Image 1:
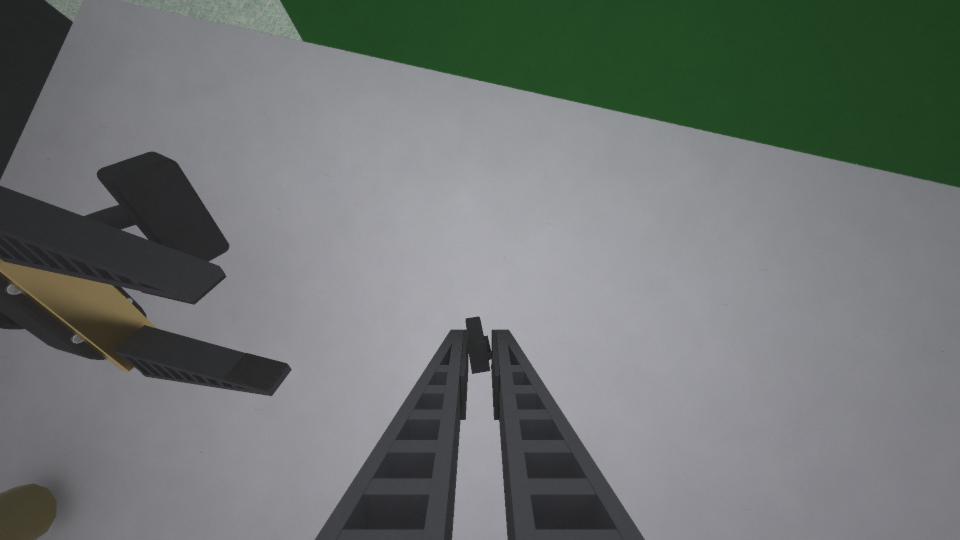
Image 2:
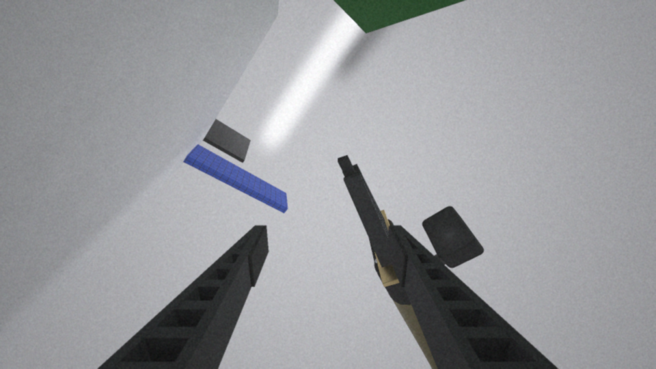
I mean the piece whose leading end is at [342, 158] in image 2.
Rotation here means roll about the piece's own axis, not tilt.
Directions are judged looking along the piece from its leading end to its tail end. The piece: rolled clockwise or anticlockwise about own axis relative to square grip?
clockwise
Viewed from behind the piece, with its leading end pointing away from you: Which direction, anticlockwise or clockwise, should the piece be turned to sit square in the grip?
clockwise
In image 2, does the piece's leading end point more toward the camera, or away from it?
toward
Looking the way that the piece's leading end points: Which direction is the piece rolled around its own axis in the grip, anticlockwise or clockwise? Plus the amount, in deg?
8° anticlockwise
